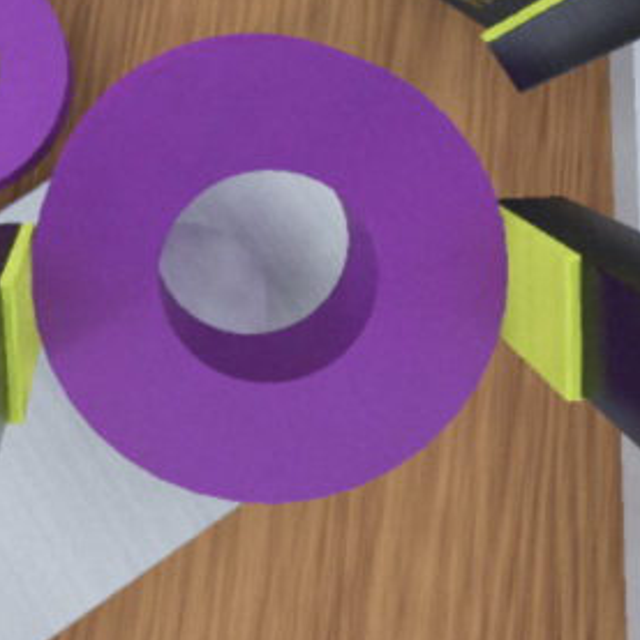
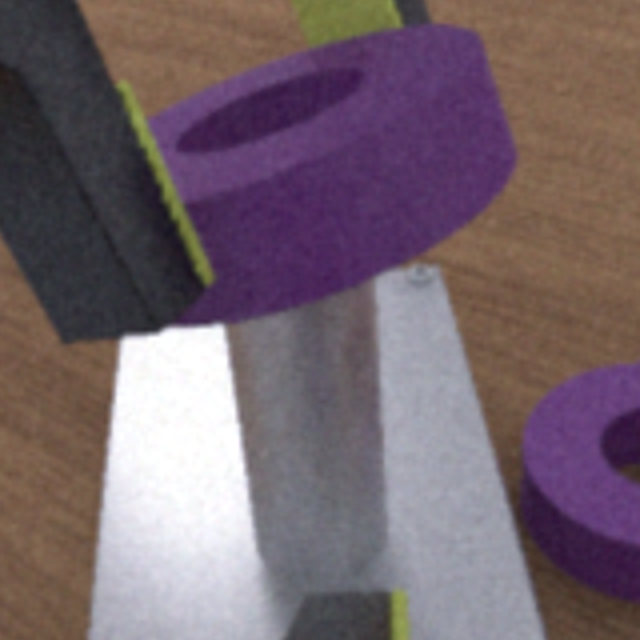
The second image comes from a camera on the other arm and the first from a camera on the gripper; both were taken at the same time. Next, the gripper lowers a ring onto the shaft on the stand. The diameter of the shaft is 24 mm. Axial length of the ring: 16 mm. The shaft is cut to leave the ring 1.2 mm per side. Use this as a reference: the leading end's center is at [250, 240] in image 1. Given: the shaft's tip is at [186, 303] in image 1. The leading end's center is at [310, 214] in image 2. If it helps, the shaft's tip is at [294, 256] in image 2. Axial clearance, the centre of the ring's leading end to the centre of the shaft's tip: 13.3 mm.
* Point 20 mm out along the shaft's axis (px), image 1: [191, 310]
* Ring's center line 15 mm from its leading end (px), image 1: [267, 276]
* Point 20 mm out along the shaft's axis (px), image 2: [282, 134]
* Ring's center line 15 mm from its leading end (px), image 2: [270, 113]
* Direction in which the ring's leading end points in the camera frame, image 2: [0.33, 0.81, 0.48]
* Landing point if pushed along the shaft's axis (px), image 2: [317, 297]
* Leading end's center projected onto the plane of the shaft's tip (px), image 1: [242, 243]
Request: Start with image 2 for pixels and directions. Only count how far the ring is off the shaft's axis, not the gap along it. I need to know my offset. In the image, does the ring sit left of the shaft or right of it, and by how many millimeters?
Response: Right of it, 2.8 mm
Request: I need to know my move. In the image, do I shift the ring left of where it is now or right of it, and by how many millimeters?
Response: Left of it, 2.8 mm
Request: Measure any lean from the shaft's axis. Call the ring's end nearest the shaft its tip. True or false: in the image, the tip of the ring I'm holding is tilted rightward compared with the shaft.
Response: True
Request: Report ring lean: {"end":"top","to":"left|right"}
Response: {"end":"top","to":"left"}
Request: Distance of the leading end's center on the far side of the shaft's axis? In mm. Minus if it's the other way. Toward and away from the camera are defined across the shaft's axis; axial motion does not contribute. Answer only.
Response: -12.0
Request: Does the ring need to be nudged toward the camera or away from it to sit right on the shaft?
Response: Away from it
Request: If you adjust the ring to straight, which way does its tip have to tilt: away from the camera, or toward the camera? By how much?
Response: Away from the camera, 8 degrees
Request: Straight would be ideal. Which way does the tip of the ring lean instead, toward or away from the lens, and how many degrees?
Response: Toward the lens, 8°
